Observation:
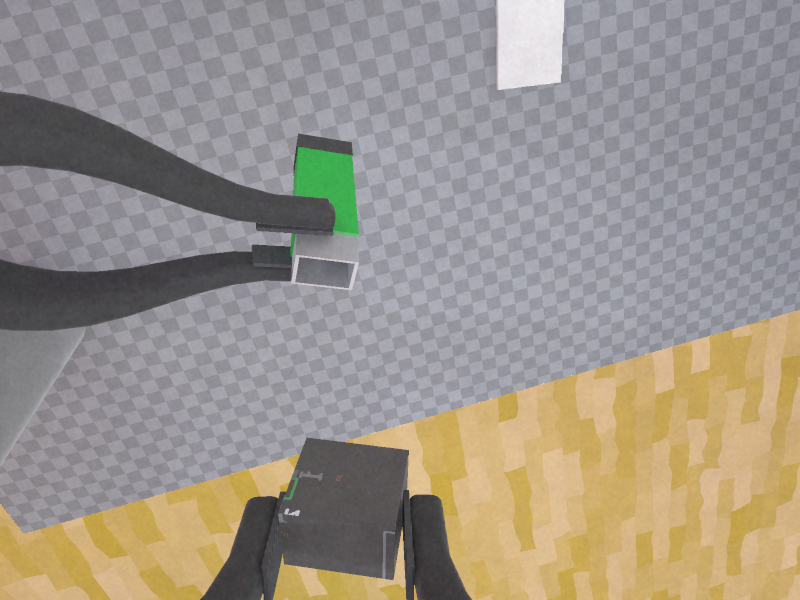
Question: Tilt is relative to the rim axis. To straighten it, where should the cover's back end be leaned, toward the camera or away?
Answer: It should be leaned away from the camera.
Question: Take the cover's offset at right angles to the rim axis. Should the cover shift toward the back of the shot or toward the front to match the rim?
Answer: Toward the front
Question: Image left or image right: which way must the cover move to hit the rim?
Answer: Image left
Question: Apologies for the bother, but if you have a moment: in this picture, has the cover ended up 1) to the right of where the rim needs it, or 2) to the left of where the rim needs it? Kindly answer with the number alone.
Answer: 1
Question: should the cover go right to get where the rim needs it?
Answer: no
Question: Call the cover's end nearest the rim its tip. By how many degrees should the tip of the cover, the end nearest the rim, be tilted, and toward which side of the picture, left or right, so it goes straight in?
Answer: 14° to the left
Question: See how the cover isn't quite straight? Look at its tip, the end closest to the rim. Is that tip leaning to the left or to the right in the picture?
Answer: Right
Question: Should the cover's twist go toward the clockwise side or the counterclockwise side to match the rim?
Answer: clockwise
